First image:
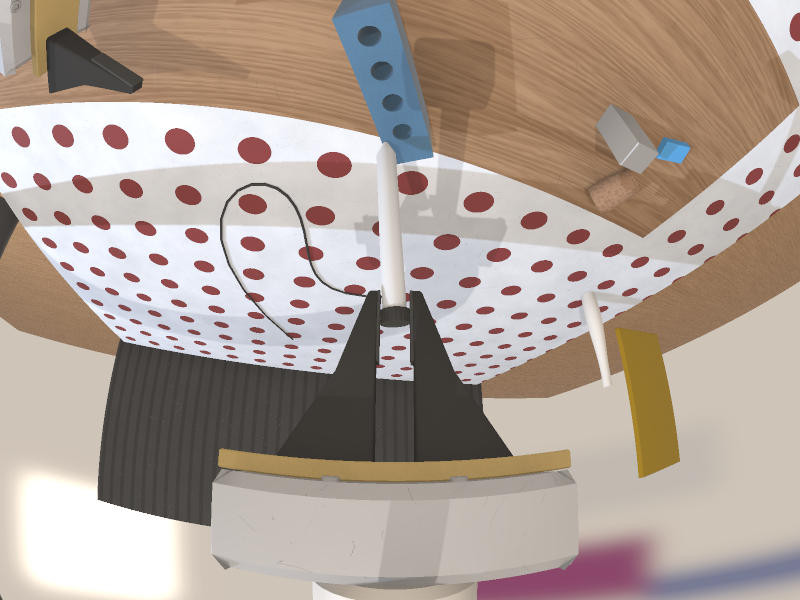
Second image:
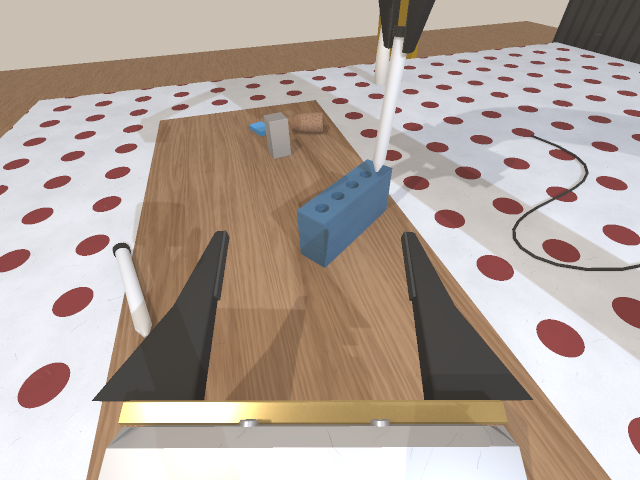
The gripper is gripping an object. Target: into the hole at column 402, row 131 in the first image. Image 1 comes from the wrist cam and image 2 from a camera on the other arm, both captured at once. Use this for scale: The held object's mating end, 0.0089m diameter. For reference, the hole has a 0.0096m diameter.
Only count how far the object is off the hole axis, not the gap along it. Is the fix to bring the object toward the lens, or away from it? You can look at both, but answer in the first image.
Toward the lens, 3.1 mm.
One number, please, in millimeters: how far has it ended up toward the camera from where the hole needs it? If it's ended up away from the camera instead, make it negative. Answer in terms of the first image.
-3.1 mm
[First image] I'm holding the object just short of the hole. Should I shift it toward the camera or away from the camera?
I should shift it toward the camera.
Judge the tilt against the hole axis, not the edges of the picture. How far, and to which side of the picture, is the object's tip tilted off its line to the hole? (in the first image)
3° to the left
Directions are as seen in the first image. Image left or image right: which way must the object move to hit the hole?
Image right
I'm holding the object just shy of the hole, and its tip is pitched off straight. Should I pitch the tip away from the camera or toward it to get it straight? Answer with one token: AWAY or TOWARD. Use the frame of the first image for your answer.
AWAY
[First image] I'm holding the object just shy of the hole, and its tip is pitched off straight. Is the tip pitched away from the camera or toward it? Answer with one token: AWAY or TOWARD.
TOWARD
